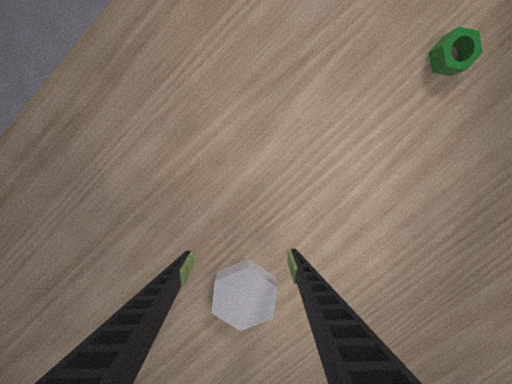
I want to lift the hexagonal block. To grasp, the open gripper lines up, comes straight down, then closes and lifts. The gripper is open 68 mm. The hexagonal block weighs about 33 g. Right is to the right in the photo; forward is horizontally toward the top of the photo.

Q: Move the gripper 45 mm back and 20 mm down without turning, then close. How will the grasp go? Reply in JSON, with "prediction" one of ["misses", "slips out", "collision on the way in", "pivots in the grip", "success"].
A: {"prediction": "success"}
